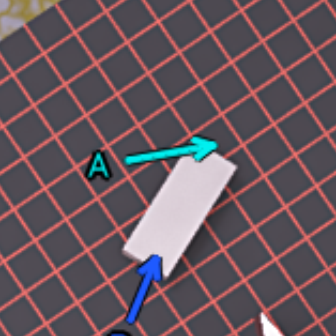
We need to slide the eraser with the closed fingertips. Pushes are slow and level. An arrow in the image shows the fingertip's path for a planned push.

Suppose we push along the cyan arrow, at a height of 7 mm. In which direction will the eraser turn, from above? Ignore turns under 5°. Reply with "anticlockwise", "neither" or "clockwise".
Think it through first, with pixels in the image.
The push goes from (128, 160) to (212, 145).
In the image, it goes mostly right.
The center of mass is at (178, 210).
The push's line passes above the center of mass.
Pushing right, above the center of mass, turns it clockwise.
Answer: clockwise
